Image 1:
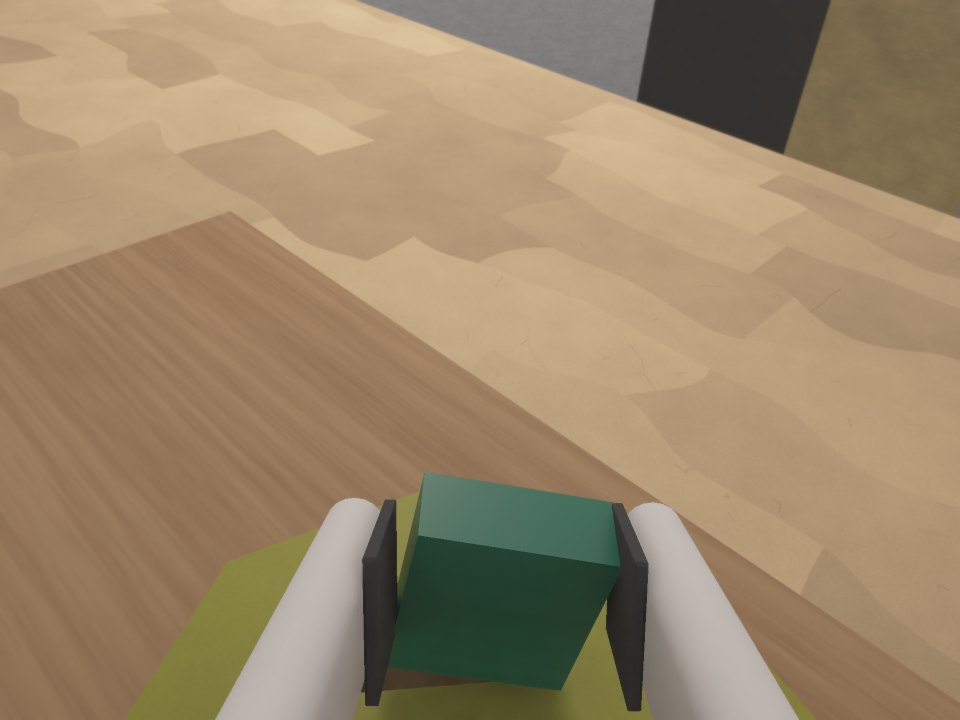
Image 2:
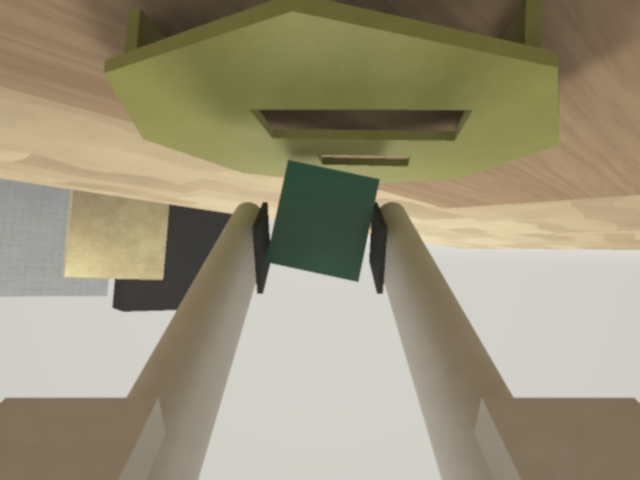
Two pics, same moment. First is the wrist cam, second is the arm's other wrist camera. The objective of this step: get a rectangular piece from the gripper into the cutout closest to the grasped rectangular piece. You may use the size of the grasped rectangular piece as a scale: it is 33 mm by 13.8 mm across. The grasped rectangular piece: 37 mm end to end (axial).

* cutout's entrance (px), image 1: [417, 654]
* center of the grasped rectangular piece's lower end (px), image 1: [474, 645]
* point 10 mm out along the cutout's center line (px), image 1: [418, 624]
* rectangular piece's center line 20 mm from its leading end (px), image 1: [498, 581]
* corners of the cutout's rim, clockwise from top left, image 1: [332, 628], [496, 616], [506, 680], [330, 695]
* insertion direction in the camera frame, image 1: [-0.06, 0.79, 0.62]
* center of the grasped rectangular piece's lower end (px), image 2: [333, 173]
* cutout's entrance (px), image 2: [363, 160]
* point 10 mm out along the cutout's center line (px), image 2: [362, 187]
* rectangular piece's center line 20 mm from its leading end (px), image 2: [321, 226]
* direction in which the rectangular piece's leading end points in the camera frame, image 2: [0.21, -0.98, 0.05]
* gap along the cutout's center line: 6 mm
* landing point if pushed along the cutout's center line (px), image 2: [334, 158]
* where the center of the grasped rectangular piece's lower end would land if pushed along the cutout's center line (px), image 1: [473, 662]

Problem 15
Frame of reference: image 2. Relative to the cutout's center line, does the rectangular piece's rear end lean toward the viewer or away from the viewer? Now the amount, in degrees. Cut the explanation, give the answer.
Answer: 0°

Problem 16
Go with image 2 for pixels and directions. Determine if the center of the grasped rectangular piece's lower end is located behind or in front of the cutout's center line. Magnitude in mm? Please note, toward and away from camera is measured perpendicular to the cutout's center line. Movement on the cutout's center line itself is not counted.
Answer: in front, 2 mm

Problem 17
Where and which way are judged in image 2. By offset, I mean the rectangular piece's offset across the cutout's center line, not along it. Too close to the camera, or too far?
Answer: Too close.

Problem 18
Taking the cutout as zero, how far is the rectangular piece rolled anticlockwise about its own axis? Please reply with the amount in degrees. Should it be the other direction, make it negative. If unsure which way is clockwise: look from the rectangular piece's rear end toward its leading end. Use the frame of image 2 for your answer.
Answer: -8

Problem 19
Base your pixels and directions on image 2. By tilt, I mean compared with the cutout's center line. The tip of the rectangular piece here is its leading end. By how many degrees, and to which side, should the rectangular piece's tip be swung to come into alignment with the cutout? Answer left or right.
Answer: 9 degrees, left

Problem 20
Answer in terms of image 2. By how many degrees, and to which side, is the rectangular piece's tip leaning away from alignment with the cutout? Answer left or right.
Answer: 9 degrees, right

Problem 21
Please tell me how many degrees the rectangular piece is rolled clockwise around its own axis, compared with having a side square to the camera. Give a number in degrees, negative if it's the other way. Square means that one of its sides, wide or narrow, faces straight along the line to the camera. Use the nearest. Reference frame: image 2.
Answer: -1
